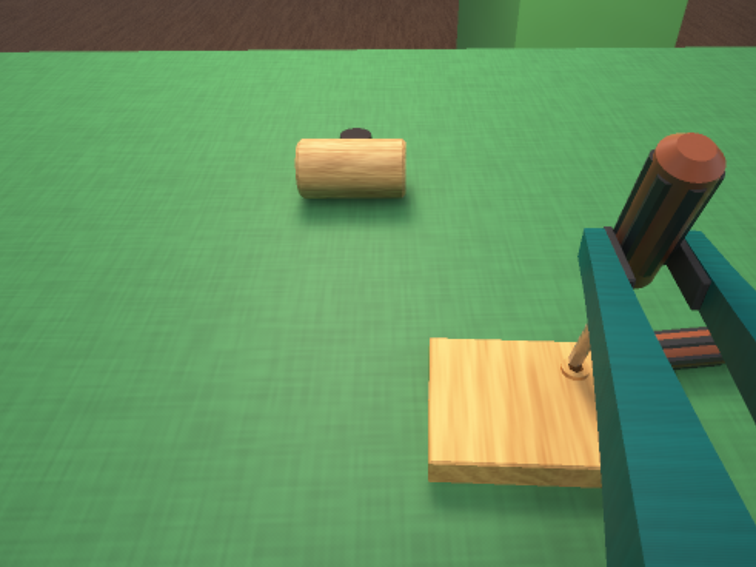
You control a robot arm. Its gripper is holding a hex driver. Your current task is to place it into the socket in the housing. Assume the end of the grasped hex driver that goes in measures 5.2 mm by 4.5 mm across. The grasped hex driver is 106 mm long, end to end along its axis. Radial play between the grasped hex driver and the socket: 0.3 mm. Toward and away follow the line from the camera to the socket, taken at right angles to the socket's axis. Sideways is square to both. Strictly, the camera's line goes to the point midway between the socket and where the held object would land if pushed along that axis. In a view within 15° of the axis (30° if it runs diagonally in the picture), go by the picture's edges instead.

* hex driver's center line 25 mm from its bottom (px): [593, 329]
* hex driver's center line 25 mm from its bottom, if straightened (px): [589, 308]

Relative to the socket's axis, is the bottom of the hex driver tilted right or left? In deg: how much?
6.4° left
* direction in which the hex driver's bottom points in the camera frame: [0.02, 0.53, 0.85]
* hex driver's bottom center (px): [575, 361]
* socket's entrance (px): [575, 366]

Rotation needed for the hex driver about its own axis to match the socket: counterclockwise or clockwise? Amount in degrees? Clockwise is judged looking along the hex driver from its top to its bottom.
Hard to tell from this view: probably between 20.0° clockwise and 15.0° counterclockwise. A closer look or another angle would help.
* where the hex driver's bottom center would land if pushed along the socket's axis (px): [573, 365]

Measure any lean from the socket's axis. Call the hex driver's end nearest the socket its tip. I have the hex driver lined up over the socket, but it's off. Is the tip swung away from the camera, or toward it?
Away from the camera.

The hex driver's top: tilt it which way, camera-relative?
Away from the camera.
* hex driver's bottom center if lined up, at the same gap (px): [576, 362]
